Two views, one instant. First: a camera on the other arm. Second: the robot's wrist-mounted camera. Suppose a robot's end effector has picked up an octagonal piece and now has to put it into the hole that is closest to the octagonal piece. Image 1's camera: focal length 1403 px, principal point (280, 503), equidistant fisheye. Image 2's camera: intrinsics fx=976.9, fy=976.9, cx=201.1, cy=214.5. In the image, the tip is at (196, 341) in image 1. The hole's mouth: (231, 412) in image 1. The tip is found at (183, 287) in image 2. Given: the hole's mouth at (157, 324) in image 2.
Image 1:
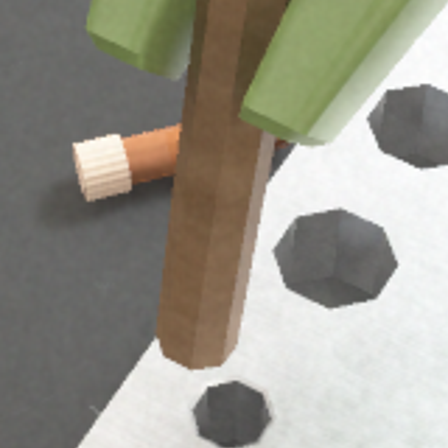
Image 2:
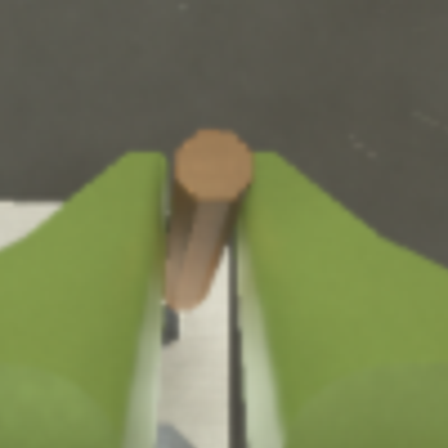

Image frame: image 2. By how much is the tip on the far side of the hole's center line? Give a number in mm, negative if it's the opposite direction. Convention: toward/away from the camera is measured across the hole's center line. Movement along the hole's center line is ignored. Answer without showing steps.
2.1

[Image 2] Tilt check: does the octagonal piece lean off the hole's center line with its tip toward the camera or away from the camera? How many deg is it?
11° away

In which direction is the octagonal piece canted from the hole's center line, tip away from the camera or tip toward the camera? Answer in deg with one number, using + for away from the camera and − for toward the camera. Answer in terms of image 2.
11

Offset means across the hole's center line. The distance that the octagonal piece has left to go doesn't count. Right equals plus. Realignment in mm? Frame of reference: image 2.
-3.9 mm
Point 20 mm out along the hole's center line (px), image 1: (232, 328)
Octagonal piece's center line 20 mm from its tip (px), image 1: (214, 220)
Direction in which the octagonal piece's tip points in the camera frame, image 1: [-0.14, 0.57, 0.81]
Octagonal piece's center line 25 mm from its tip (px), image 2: (191, 256)
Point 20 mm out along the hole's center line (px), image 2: (162, 285)
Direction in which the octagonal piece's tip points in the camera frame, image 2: [-0.07, 0.28, 0.96]
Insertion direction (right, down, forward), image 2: [-0.09, 0.46, 0.88]
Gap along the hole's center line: 16.1 mm
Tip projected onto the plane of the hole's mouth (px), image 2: (178, 317)
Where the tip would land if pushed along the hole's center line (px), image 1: (197, 407)
